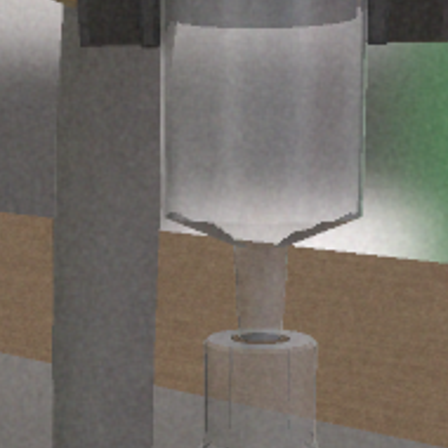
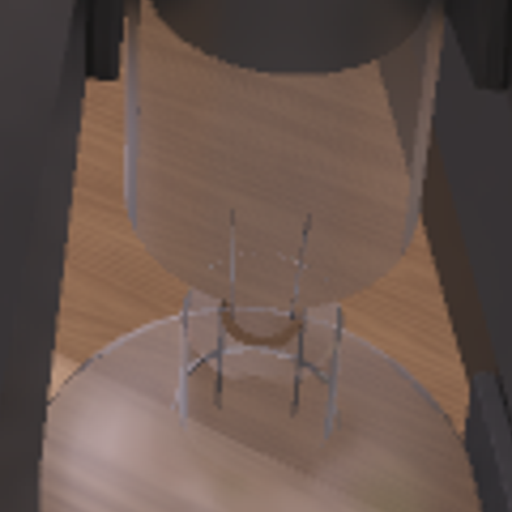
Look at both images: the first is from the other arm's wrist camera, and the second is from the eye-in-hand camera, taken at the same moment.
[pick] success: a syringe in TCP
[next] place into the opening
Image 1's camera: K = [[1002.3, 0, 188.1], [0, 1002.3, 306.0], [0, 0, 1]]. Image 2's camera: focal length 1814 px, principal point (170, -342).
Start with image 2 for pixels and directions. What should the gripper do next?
It's lined up and straight, so slide it straight in.
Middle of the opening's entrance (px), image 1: (260, 338)
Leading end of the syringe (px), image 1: (260, 336)
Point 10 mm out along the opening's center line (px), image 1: (261, 239)
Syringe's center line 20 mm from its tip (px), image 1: (261, 135)
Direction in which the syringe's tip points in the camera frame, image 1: [0.00, 0.99, 0.16]
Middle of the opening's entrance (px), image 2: (262, 312)
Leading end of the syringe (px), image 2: (262, 311)
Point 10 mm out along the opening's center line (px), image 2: (269, 213)
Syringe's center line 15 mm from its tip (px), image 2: (273, 159)
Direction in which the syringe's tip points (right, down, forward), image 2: [-0.02, 0.86, 0.51]
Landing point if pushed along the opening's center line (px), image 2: (262, 312)
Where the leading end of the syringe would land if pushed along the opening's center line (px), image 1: (260, 338)
